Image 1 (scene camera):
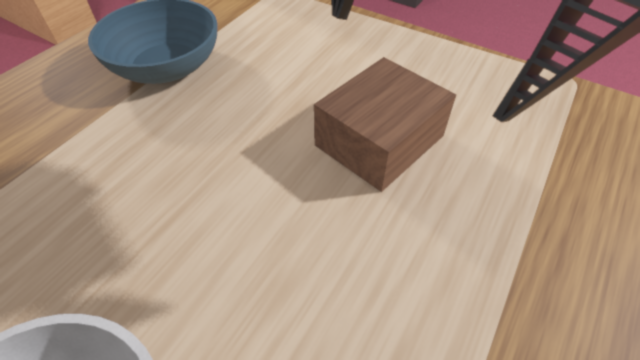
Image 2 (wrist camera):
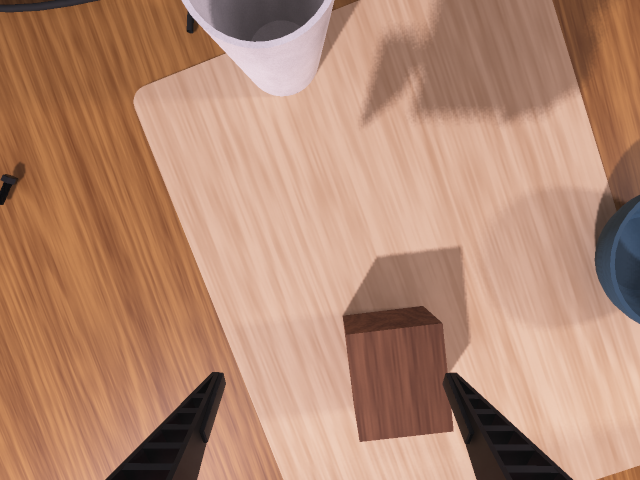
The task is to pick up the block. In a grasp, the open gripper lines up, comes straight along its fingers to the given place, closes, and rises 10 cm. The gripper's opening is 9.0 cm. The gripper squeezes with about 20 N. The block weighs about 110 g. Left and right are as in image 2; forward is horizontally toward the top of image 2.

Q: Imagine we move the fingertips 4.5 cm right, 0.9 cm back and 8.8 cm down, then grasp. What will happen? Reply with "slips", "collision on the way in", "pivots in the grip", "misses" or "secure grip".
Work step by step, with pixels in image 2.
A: Open fingertips: (329, 325) and (458, 325)
Their height above the table: 2.5 cm
Way in: clear.
The fingers overlap it by 1.8 cm from their tips.
Width at the pads: 6.3 cm
Once gripped, the pads press on it head-on.
Weight: about 110 g
Center of mass: (393, 368)
The pads can hold that.
Answer: secure grip

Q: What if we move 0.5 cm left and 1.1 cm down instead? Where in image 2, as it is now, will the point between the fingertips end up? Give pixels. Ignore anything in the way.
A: (321, 365)

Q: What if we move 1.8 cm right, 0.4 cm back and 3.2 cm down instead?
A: (367, 352)

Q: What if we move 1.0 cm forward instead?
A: (333, 354)

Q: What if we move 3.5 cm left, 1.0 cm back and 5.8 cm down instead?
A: (273, 344)
